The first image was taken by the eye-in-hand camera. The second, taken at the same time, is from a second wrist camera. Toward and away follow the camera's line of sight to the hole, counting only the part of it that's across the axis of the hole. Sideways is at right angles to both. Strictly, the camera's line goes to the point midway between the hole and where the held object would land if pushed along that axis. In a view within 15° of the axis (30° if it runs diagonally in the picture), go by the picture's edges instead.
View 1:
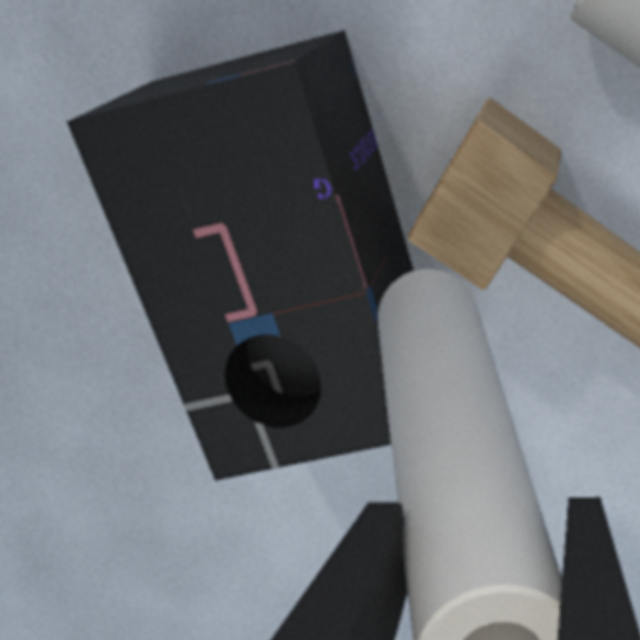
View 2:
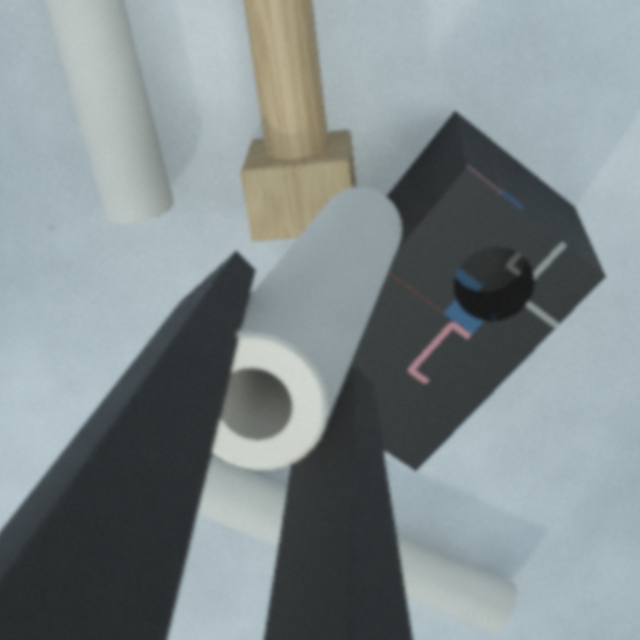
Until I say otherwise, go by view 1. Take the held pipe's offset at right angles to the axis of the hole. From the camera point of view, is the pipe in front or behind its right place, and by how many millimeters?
In front, 26.5 mm
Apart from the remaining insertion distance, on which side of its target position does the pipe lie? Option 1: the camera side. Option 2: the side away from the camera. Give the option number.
1
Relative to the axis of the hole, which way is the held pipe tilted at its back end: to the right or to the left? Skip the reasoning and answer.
right
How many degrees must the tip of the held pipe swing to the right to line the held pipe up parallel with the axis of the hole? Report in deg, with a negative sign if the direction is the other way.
+10.3
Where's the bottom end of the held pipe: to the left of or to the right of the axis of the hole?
right
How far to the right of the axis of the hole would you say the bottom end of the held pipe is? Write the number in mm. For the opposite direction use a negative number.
+18.0
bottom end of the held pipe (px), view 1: [428, 320]
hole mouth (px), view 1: [272, 382]
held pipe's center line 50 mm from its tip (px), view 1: [454, 444]
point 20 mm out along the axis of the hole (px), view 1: [244, 425]
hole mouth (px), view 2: [494, 285]
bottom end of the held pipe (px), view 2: [359, 229]
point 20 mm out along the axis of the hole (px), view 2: [503, 326]
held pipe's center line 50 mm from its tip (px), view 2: [322, 291]
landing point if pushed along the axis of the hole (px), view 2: [360, 221]
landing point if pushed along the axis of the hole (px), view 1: [432, 311]
